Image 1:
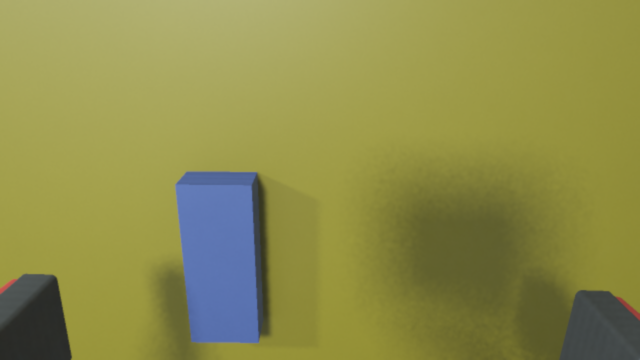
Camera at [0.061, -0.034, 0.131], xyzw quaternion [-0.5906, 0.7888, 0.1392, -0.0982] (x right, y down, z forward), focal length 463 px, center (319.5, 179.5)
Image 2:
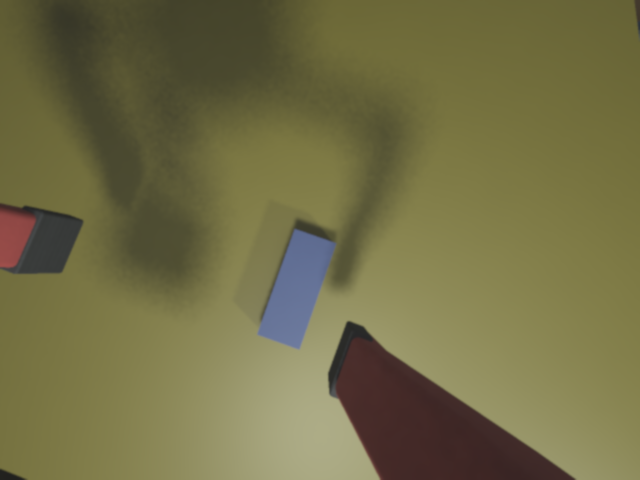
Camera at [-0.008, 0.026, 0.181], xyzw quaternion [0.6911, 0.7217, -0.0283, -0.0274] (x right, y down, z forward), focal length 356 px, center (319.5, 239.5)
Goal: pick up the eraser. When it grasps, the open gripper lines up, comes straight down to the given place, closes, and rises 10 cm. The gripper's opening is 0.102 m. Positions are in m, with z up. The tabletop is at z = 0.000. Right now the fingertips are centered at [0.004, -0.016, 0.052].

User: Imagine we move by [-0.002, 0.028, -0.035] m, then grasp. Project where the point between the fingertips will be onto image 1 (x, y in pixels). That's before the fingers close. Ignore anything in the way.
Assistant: [223, 275]

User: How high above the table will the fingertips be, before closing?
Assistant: 0.017 m

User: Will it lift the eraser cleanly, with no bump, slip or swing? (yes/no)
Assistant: no
